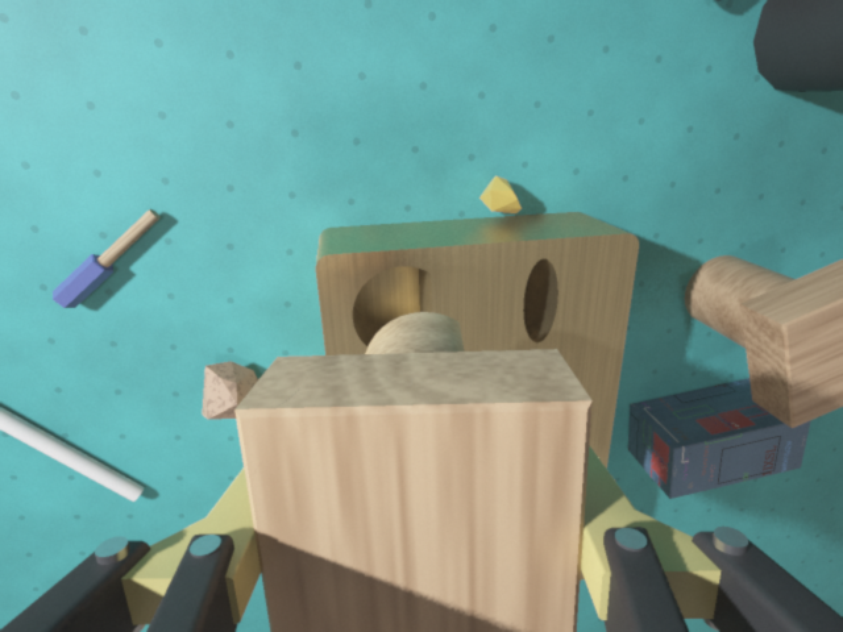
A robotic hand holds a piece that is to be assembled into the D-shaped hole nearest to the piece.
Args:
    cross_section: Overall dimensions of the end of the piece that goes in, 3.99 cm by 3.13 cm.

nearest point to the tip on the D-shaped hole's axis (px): (421, 371)
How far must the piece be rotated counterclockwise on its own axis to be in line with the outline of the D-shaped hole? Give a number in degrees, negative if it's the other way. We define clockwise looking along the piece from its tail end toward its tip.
0.0
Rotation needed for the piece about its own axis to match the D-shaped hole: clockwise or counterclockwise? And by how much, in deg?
0.0°
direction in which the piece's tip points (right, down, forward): [0.02, -0.29, 0.96]
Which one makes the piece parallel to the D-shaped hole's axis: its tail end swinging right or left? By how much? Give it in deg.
8.1° right
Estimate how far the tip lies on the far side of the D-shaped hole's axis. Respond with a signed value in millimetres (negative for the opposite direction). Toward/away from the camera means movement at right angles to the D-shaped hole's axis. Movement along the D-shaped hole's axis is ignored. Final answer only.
+0.4
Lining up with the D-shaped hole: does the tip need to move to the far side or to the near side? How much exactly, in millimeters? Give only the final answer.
0.4 mm to the near side
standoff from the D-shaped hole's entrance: 48.5 mm
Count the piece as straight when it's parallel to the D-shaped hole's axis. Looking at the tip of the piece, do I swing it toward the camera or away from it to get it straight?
Toward
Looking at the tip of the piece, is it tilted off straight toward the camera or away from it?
Away
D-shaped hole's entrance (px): (402, 314)
